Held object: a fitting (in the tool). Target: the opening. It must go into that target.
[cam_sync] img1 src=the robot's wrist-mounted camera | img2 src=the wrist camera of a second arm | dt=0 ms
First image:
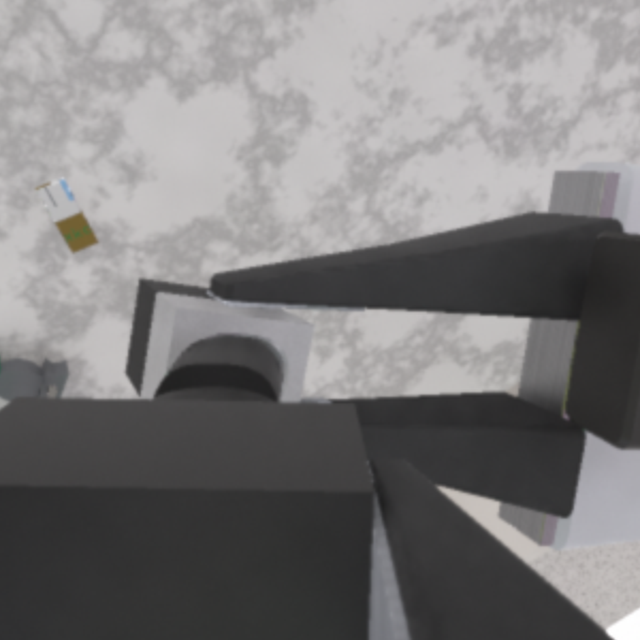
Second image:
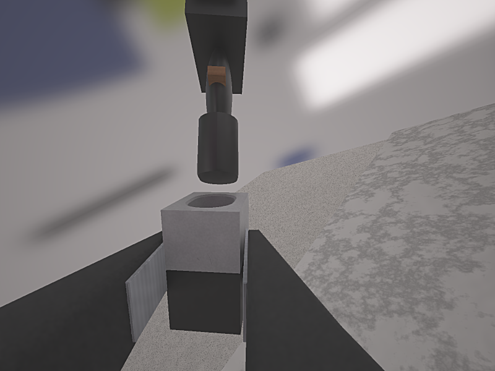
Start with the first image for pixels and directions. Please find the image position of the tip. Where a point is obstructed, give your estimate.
(229, 375)
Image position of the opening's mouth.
(238, 374)
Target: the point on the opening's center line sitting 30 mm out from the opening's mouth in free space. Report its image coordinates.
(285, 416)
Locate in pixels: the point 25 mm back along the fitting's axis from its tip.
(214, 411)
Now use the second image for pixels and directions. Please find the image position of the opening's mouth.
(212, 199)
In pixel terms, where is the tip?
(218, 178)
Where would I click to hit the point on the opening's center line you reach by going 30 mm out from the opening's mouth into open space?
(209, 121)
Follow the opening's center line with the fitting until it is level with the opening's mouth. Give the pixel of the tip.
(218, 197)
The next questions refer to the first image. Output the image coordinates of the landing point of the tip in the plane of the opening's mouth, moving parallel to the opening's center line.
(218, 365)
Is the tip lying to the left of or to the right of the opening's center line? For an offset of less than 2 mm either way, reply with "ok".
Left
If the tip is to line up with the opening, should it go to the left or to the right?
Right
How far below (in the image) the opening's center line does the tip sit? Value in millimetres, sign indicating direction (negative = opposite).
-2.4
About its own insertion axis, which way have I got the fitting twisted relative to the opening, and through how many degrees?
Counterclockwise, through 10.0 degrees.
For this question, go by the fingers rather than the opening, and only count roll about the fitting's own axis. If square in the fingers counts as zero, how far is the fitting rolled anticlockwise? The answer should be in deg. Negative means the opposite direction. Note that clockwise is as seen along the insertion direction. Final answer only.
-0.8
